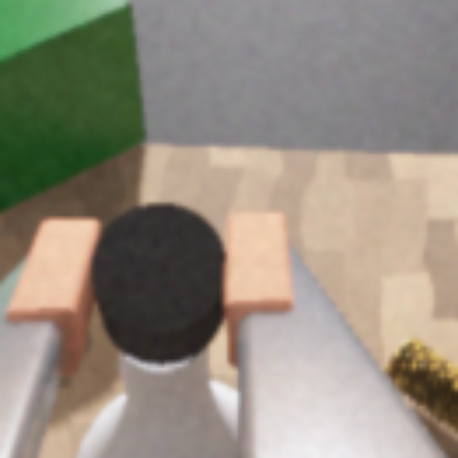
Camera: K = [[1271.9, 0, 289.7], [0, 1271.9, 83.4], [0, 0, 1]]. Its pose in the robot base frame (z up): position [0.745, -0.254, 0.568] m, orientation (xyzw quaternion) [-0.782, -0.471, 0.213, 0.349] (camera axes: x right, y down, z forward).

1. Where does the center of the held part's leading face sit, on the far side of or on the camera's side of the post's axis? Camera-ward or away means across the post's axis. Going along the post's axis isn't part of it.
camera's side
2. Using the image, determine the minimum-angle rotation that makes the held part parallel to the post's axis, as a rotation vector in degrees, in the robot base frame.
[-7, -19, 0]
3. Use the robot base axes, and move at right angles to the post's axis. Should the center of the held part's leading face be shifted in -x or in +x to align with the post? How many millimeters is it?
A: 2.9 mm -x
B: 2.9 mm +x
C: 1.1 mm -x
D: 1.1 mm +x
A
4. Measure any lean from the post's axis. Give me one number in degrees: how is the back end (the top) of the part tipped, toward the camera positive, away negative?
+20°
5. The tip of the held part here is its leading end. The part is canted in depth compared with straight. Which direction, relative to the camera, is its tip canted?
Away from the camera
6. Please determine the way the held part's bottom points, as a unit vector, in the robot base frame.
[-0.33, 0.11, -0.94]
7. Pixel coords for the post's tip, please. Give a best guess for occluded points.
x=162, y=333
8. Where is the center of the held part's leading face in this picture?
x=163, y=304
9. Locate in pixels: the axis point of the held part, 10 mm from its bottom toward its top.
x=160, y=279
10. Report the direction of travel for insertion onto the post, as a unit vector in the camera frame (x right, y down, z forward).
[0.00, 0.75, 0.67]
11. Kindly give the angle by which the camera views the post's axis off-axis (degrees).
38°
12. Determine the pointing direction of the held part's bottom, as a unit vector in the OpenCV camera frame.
[-0.05, 0.47, 0.88]
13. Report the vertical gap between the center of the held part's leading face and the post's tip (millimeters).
9.9 mm
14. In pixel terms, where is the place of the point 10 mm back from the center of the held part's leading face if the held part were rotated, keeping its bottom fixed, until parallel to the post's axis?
x=158, y=254
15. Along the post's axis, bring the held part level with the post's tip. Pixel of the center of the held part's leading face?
x=168, y=349
